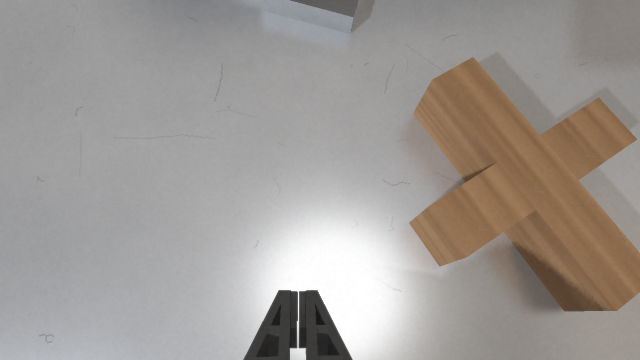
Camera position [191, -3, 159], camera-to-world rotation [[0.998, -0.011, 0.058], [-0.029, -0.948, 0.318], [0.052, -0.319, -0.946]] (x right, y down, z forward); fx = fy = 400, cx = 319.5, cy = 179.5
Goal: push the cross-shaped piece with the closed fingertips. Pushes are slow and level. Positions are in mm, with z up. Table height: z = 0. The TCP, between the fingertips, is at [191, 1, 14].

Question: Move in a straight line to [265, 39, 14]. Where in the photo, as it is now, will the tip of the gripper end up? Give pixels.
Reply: [491, 194]

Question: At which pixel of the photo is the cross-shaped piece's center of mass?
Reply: [518, 182]

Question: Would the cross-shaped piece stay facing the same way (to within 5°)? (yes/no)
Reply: yes

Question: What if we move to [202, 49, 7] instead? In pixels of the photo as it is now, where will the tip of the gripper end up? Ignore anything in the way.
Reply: [324, 176]
